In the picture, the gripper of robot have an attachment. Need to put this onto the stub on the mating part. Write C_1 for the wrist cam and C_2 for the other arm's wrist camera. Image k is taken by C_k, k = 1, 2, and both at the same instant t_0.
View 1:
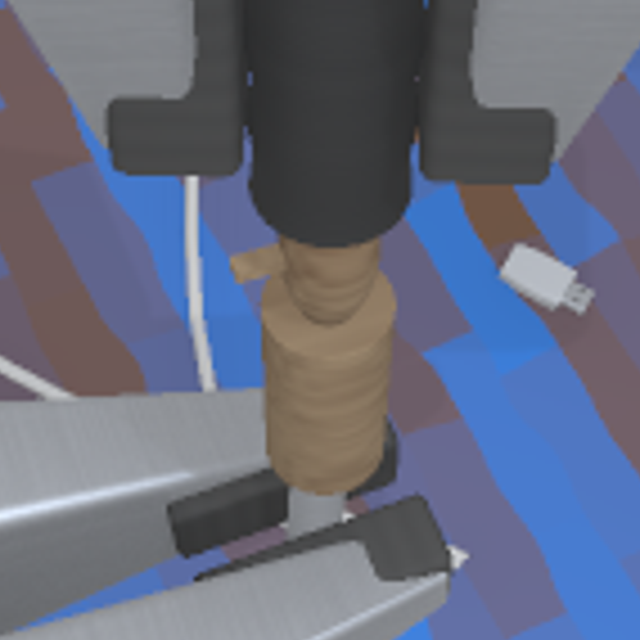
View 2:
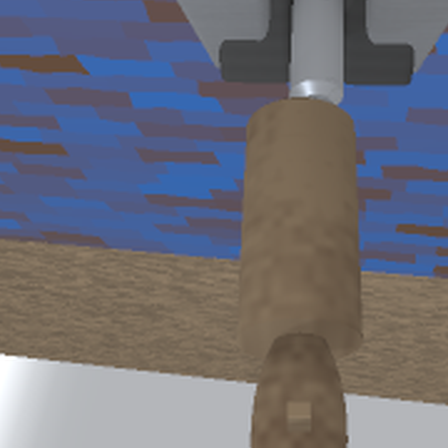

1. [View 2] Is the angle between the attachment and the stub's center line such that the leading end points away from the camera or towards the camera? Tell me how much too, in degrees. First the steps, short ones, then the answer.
Leading end at [301, 127]
20 mm back along its center line: [299, 330]
If it were straight, that would be at [294, 334]
The difference has a component of 3.5 px towards the camera
At about 3.94 px/mm, that's 3.5 / 3.94 = 0.9 mm
Its rear end leans asin(0.9 / 20) = 3° that way, so its leading end points away from the camera
Answer: Away, 3 degrees
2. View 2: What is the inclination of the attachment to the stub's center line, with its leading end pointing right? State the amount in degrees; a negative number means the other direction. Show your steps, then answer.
Leading end at [301, 127]
20 mm back along its center line: [299, 330]
If it were straight, that would be at [294, 334]
The difference has a component of 5.6 px right
At about 12.28 px/mm, that's 5.6 / 12.28 = 0.5 mm
Its rear end leans asin(0.5 / 20) = 1° that way, so its leading end points left
Answer: -1
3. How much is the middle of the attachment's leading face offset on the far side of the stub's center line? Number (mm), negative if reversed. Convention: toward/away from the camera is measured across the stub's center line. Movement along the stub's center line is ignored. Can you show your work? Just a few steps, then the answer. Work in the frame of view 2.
View 2: leading end at [301, 127], stub at [315, 104]
View 1: leading end at [324, 444], stub at [323, 447]
Let g be the gap along the axis, d the offset away from view 2's camera, and s the offset to the right in view 2
s ≈ -1.4 mm
In view 2 it looks 2.2 mm out along the axis: 0.83 g + 0.55 d + 0.01 s = 2.2
In view 1 it looks 0.1 mm across the axis (right is positive): 0.9 d - 0.44 s = 0.1
Solving: g = 3.0 mm, d = -0.6 mm
Answer: -0.6
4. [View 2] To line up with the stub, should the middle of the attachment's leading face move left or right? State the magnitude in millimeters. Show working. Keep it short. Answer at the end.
Leading end at [301, 127], stub at [315, 104]
Gap along the axis ≈ 3.1 mm
Pushed straight on, it lands at [301, 100]
Its miss has a component of 14.1 px left
Scale that way ≈ 10.4 px/mm
Offset = 14.1 / 10.4 = 1.4 mm
Answer: Right, 1.4 mm
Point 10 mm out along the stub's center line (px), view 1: [330, 387]
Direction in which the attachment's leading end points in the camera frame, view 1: [-0.04, 0.57, 0.82]
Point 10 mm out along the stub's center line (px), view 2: [313, 196]
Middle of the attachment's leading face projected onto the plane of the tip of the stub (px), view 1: [322, 462]
